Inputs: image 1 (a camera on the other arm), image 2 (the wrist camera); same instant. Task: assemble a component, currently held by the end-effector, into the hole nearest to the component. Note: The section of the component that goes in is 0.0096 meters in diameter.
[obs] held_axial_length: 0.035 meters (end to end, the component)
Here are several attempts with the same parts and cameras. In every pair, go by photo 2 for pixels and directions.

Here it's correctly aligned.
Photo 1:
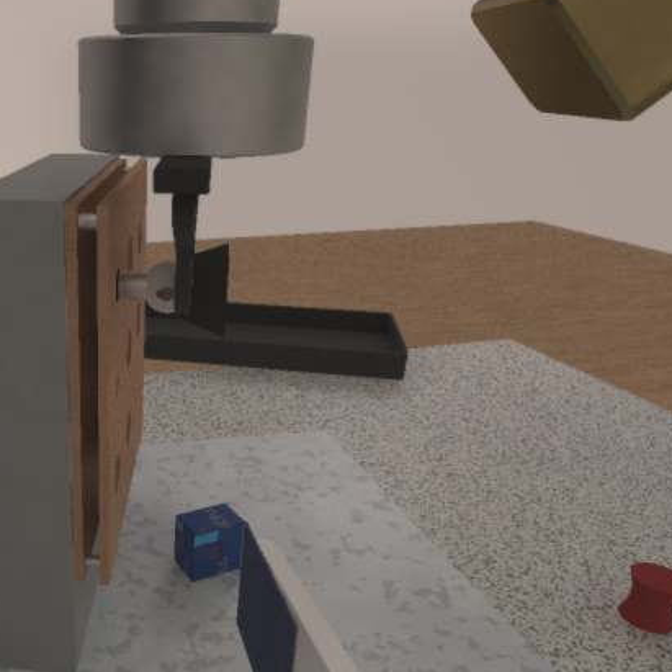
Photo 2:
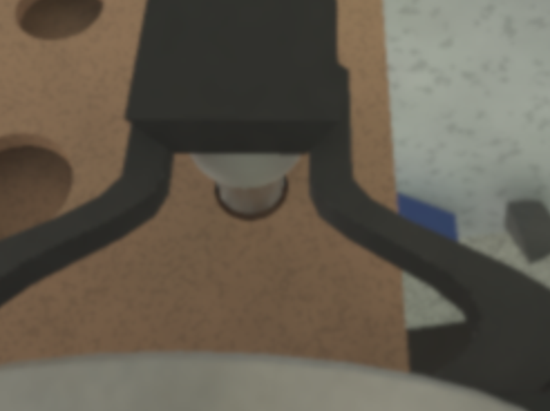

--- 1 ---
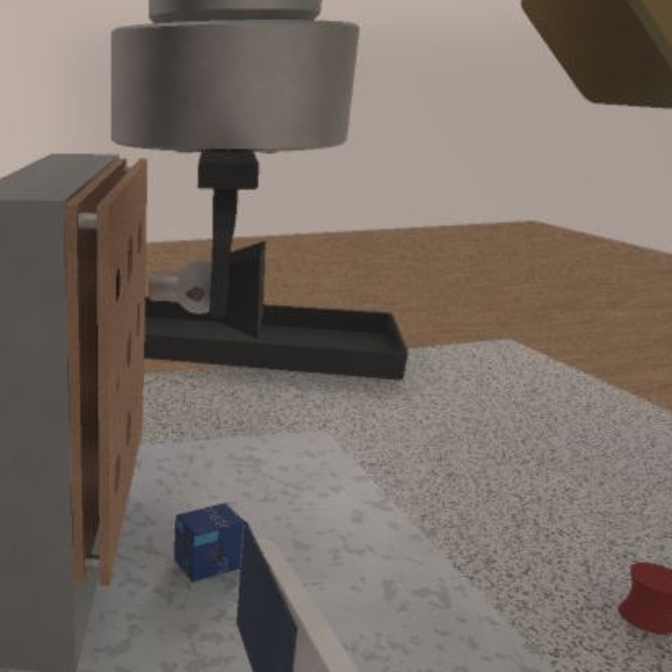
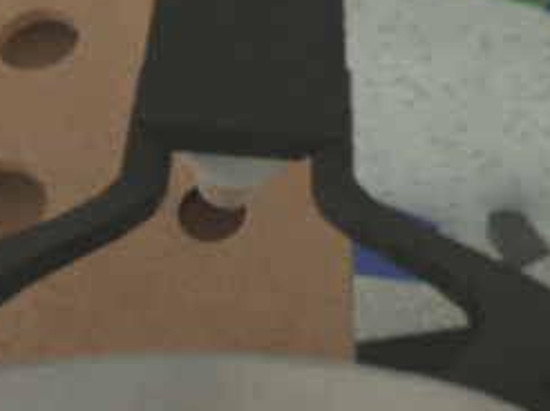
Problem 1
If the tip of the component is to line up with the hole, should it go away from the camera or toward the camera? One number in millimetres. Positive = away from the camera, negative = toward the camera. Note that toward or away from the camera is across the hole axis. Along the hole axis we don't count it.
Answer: 1.9
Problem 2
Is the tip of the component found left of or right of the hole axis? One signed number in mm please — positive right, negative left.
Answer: 3.2
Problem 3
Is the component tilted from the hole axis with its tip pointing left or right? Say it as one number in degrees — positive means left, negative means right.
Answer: 6.7
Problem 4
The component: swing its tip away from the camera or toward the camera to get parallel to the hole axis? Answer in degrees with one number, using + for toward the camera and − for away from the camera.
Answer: 4.1
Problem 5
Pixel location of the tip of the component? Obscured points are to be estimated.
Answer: (229, 180)
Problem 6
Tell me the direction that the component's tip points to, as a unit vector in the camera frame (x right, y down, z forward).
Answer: [-0.15, 0.64, 0.75]
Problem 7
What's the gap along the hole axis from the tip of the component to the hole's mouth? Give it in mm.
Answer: 11.3 mm

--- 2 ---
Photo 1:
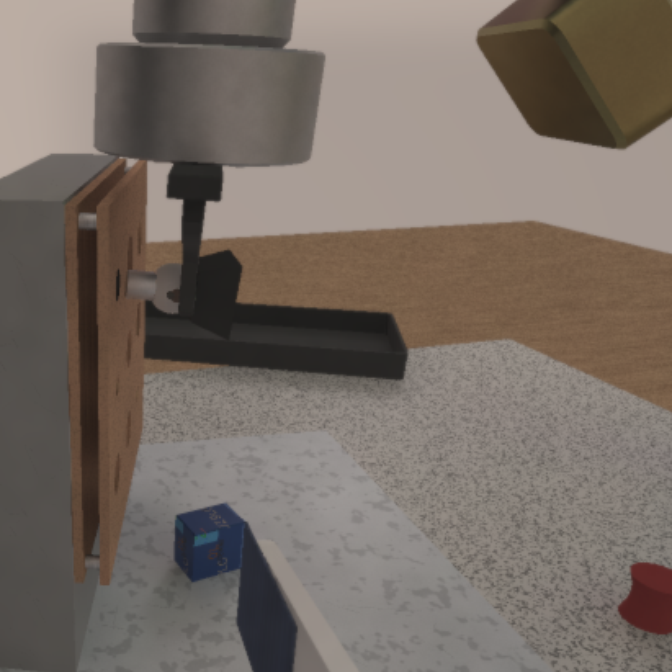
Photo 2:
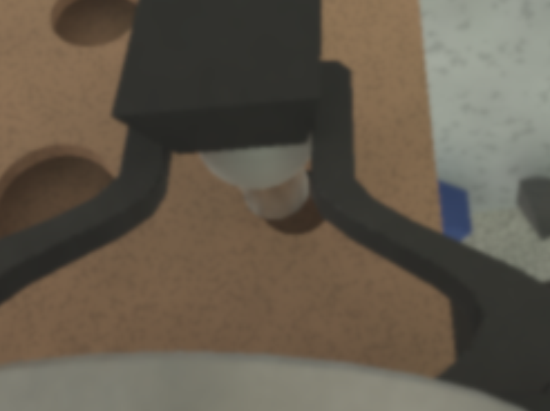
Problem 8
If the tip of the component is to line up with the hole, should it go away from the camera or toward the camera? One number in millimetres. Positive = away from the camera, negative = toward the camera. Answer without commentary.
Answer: -0.2
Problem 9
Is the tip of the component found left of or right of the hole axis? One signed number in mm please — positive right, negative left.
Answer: -2.6
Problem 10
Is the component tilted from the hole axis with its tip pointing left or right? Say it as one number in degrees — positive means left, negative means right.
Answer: -9.1
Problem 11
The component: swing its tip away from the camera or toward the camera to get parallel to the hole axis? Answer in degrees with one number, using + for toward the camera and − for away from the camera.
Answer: -6.9
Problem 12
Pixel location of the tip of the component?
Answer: (277, 191)
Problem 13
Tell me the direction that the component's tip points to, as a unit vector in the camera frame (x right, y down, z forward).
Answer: [0.14, 0.72, 0.68]
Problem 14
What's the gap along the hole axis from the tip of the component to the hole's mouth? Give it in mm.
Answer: 2.5 mm
